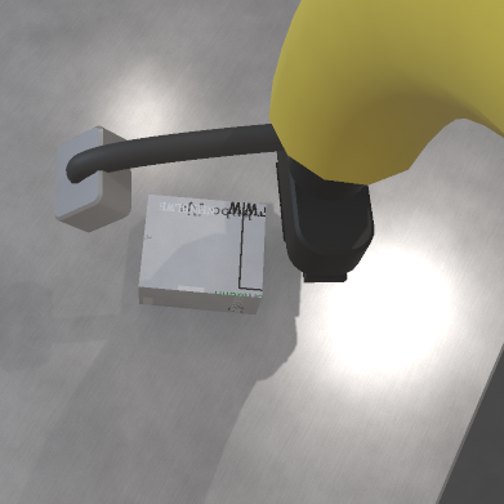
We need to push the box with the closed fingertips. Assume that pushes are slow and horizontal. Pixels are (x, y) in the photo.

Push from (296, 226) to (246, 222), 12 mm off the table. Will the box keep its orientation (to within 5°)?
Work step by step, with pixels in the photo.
In the photo, it goes mostly left.
The center of mass is at (202, 254).
The push's line passes above the center of mass.
Pushing left, above the center of mass, turns it counterclockwise.
Answer: No
